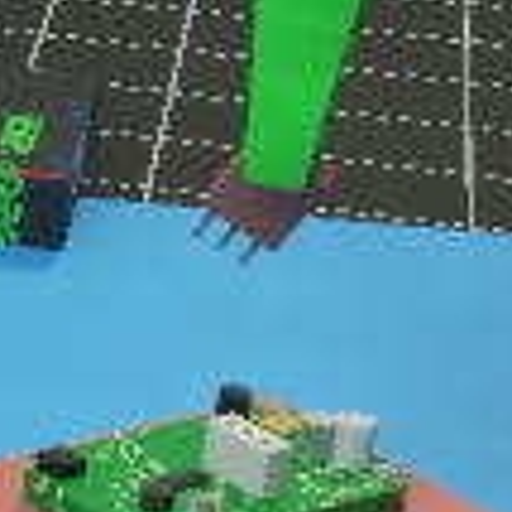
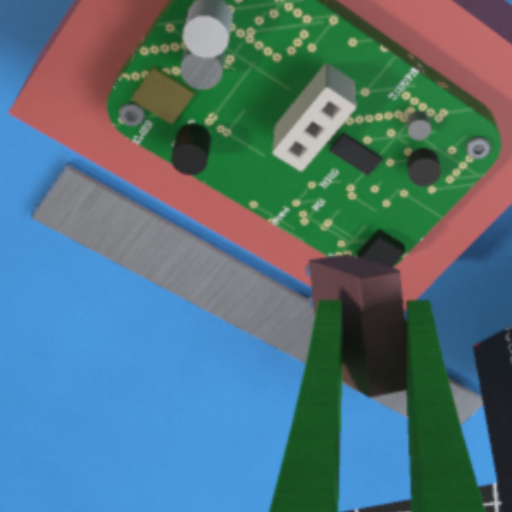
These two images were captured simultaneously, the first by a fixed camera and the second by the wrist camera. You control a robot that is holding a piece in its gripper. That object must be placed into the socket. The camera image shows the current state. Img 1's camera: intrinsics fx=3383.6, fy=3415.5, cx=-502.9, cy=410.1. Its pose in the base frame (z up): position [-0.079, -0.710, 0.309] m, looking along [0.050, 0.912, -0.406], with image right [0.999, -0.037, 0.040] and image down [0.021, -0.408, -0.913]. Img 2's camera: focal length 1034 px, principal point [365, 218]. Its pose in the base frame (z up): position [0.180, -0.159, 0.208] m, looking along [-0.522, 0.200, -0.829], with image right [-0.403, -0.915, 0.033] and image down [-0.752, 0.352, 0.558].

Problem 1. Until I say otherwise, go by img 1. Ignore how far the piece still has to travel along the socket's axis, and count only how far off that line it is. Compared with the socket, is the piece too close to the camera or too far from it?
Too far
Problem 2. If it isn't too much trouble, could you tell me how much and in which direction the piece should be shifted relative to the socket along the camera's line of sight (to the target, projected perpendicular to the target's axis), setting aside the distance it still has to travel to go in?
1.4 mm toward the camera
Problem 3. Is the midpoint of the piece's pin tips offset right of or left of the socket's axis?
left
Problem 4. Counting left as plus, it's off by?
10.6 mm
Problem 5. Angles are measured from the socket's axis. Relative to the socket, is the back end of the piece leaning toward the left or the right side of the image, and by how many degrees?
Toward the right side, 24 degrees
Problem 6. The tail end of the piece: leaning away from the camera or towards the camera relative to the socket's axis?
towards
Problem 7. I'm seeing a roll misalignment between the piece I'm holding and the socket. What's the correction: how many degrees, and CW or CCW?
38° CW
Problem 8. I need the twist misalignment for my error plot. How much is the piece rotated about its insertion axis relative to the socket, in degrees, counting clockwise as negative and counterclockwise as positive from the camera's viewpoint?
38°
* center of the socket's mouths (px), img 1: [250, 432]
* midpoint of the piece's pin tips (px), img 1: [218, 248]
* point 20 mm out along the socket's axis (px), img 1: [263, 336]
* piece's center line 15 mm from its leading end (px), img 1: [258, 201]
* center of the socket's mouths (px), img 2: [313, 130]
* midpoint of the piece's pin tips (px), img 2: [313, 301]
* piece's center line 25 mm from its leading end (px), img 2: [373, 328]
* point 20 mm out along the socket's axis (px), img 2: [312, 189]
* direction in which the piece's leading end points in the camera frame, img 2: [-0.37, -0.07, 0.93]
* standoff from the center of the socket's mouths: 36.0 mm
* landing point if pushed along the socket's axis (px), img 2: [315, 180]
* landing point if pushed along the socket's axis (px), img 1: [195, 422]
